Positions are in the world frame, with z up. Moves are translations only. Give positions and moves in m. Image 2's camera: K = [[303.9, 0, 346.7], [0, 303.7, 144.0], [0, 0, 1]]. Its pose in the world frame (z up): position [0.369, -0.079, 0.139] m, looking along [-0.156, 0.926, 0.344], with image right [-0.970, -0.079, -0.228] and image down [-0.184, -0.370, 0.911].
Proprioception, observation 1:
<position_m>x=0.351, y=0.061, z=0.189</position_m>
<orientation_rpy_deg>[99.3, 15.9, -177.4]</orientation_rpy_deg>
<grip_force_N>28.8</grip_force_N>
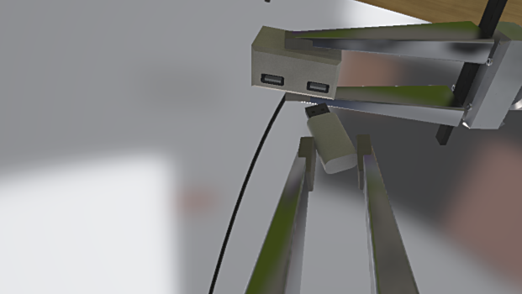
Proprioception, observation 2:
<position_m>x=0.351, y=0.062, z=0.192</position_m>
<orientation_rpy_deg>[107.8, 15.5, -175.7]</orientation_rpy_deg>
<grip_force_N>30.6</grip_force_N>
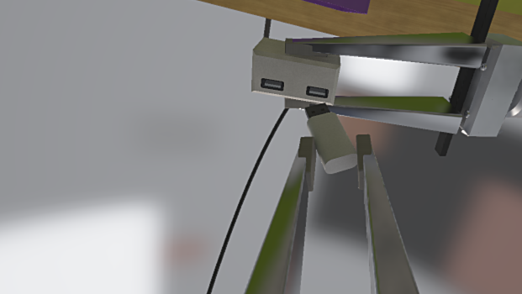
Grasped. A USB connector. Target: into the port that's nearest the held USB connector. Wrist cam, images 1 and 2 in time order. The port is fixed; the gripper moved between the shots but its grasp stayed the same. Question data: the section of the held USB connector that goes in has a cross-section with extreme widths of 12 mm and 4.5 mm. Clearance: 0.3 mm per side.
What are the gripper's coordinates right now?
x=0.351, y=0.062, z=0.192

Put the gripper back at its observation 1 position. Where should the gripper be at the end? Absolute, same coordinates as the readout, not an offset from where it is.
x=0.351, y=0.061, z=0.189
